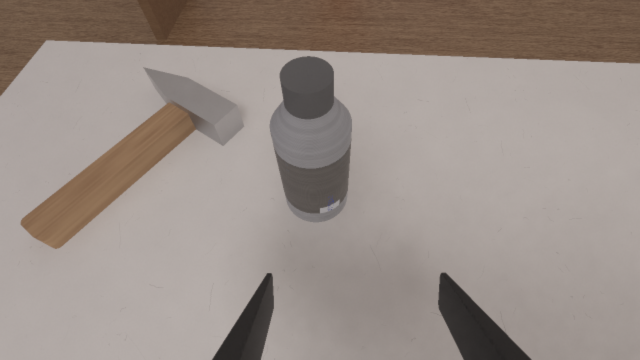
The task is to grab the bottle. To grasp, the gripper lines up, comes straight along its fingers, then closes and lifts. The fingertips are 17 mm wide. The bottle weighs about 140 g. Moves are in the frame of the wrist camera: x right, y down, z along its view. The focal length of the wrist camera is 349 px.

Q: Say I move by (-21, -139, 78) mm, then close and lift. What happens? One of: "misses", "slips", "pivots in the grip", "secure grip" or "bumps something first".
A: misses

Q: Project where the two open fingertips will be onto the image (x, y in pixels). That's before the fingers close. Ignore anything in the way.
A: (258, 41) and (366, 38)
